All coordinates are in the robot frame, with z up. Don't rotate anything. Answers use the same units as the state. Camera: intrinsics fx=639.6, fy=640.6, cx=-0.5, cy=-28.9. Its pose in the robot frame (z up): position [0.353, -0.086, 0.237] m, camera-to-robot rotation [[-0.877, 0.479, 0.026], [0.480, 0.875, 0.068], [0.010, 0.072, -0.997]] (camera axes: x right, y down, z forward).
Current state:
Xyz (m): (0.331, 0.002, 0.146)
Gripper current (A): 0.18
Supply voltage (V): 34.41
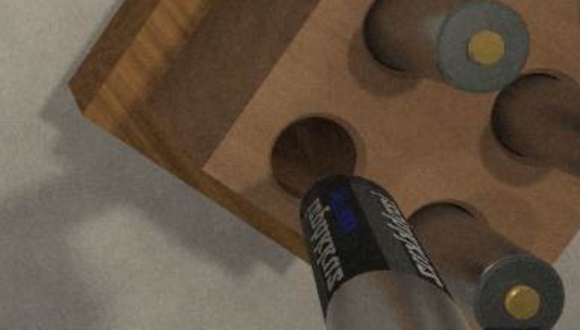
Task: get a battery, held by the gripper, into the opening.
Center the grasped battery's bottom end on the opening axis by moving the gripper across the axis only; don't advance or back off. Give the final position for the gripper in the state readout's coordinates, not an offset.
(0.327, -0.003, 0.146)
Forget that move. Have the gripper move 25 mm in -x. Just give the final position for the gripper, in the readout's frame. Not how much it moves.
(0.306, 0.002, 0.146)
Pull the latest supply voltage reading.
34.41 V
